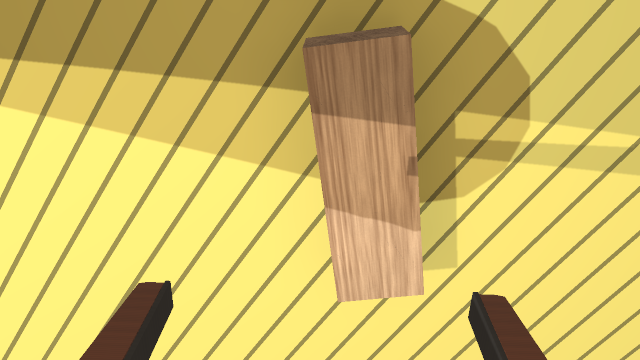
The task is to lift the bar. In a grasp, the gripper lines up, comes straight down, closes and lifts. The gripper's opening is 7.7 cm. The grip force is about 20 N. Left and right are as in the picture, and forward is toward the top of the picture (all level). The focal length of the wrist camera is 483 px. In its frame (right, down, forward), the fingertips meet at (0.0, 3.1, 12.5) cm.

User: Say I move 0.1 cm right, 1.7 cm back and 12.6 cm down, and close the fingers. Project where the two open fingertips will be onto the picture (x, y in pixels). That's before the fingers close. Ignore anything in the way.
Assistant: (252, 167) and (403, 172)

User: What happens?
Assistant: A finger hits the bar on the way in.

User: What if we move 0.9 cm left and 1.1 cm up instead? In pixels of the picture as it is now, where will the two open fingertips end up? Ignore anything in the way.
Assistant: (120, 320) and (443, 332)

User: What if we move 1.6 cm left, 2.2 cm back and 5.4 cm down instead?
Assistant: (179, 251) and (382, 258)
